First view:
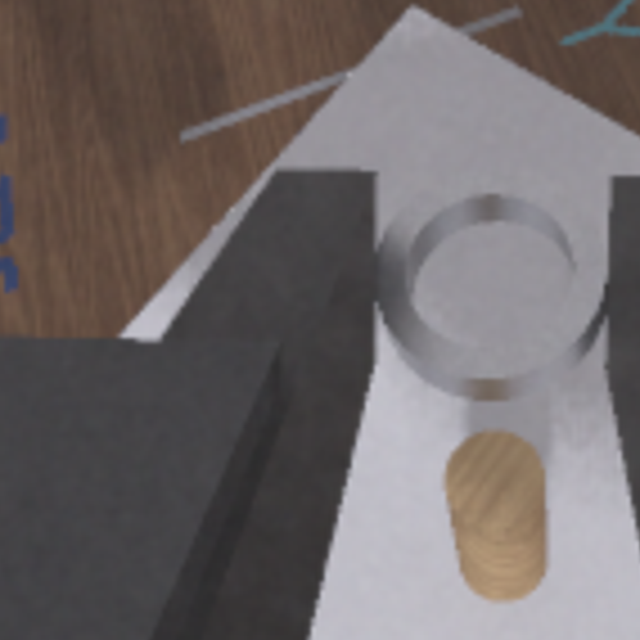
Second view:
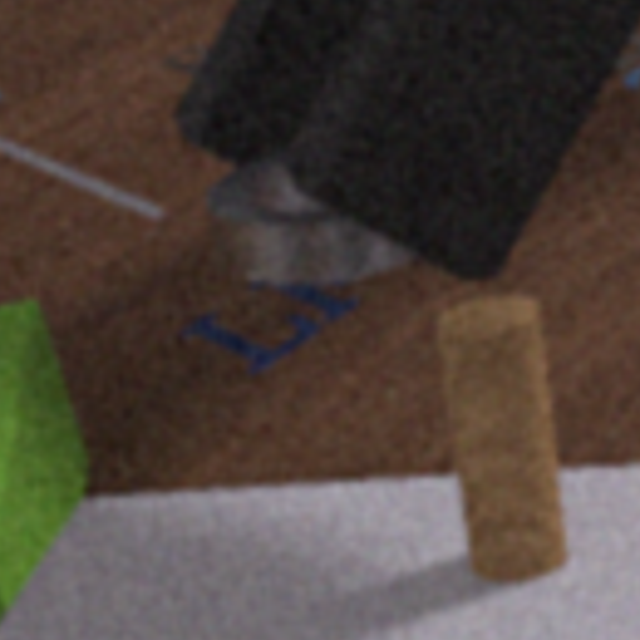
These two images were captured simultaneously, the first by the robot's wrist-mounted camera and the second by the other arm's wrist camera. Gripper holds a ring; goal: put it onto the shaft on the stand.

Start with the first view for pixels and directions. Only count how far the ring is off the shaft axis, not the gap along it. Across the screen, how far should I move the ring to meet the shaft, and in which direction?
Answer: 2 mm to the left
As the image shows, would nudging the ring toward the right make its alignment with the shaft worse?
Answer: Yes
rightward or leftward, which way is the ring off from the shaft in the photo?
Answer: rightward
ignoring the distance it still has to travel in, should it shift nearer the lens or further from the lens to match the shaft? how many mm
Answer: nearer the lens, 15 mm
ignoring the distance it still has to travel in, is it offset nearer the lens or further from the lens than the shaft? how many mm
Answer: further from the lens, 15 mm
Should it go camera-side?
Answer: Yes.
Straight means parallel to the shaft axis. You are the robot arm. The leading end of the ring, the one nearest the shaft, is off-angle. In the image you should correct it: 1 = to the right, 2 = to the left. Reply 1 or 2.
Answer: 2
